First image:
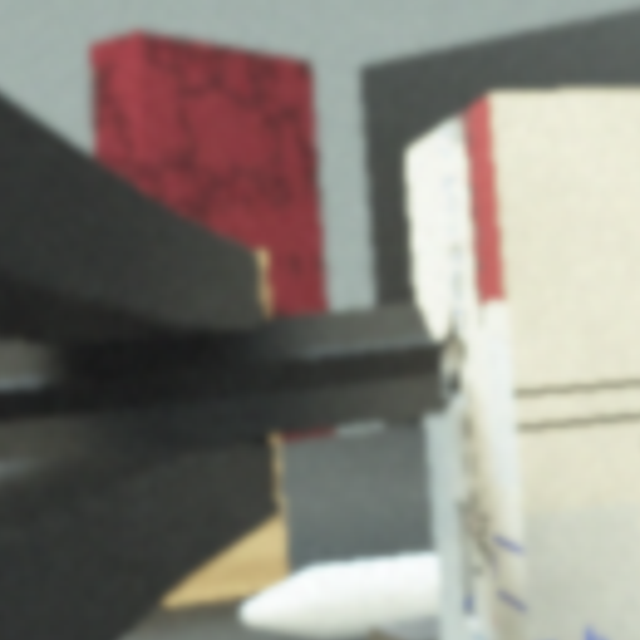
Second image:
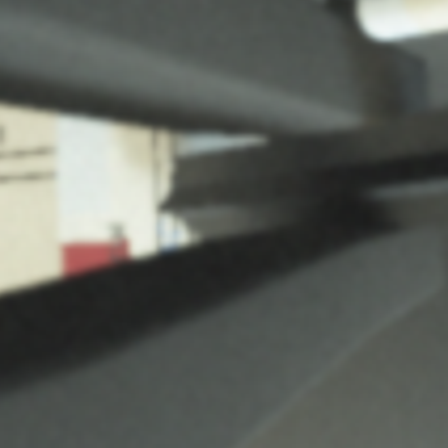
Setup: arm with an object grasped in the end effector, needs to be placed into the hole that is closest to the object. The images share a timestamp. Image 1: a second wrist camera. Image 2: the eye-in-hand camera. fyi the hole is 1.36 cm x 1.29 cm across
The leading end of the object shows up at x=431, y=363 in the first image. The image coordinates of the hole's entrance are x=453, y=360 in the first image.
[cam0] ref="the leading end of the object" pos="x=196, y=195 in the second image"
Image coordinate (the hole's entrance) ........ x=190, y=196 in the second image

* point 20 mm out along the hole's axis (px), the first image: x=274, y=373
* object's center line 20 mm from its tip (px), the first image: x=255, y=383
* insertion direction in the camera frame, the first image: [0.98, -0.06, 0.18]
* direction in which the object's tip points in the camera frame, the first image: [0.94, -0.08, 0.32]
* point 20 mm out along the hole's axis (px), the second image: x=288, y=191
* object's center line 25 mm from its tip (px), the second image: x=303, y=181
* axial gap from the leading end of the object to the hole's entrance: 3 mm
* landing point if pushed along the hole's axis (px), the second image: x=183, y=195
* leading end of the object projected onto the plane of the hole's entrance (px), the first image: x=455, y=361
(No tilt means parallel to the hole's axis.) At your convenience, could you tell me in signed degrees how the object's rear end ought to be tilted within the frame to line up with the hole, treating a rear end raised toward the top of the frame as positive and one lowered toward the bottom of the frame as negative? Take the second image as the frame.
-2°
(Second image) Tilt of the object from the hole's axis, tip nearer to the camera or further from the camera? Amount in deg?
further, 8°
